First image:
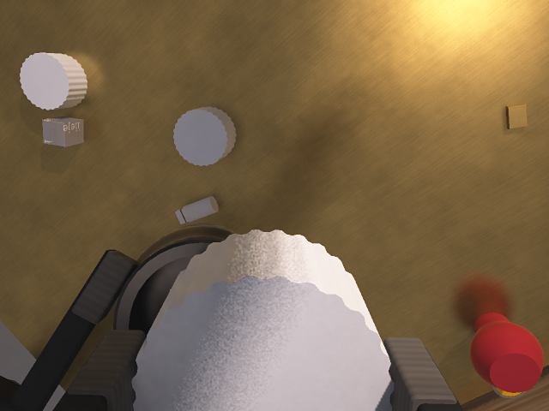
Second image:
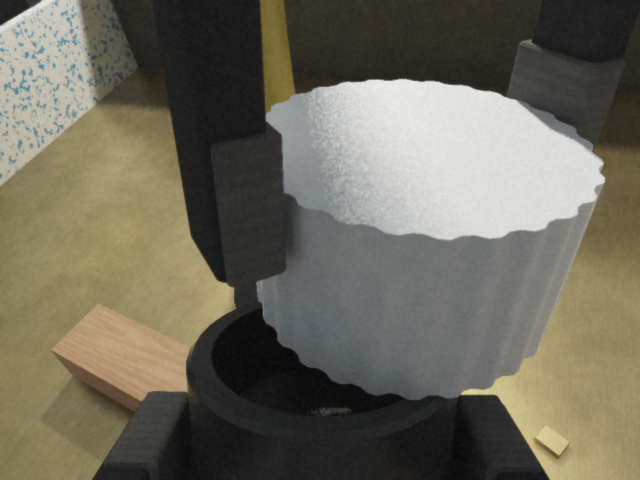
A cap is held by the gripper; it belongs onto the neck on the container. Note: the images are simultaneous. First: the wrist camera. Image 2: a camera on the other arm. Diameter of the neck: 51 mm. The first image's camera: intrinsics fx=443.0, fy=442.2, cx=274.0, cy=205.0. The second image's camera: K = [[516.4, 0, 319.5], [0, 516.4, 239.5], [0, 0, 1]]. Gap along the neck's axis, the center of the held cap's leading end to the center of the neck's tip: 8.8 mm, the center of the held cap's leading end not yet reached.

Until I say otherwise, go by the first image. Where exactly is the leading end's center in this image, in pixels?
(265, 324)

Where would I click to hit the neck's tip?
(200, 323)

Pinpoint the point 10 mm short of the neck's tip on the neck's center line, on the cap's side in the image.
(200, 332)

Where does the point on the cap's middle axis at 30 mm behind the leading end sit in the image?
(263, 391)

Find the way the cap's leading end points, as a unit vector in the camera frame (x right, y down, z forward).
[0.00, -0.24, 0.97]

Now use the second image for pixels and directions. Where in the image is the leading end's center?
(398, 281)

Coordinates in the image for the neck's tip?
(322, 345)

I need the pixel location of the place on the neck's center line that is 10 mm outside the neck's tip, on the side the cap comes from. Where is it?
(323, 297)

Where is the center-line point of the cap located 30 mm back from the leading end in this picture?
(417, 147)

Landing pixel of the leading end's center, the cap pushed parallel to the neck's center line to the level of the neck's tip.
(396, 320)

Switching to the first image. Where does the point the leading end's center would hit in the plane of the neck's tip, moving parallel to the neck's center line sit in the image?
(261, 317)

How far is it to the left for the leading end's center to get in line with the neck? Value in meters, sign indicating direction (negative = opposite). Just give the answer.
0.0186

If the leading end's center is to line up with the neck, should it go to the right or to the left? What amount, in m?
Left, 0.0186 m

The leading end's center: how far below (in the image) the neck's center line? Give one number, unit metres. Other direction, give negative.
-0.0013

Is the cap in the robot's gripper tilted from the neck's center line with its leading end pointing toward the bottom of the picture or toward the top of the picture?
Up

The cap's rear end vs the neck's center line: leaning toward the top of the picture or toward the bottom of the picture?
Down

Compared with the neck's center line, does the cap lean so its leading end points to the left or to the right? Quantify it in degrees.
Right, 8°

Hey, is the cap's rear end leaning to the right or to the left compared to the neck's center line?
Left

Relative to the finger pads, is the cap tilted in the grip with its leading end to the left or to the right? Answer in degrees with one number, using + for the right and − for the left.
0

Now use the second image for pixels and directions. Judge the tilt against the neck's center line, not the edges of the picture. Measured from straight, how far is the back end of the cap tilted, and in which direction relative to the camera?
17°, toward the camera

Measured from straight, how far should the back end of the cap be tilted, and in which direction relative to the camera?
17°, away from the camera

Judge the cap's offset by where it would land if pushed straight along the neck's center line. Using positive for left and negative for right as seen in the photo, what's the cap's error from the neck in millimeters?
-14.4 mm

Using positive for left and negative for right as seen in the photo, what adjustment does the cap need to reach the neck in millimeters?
+14.4 mm
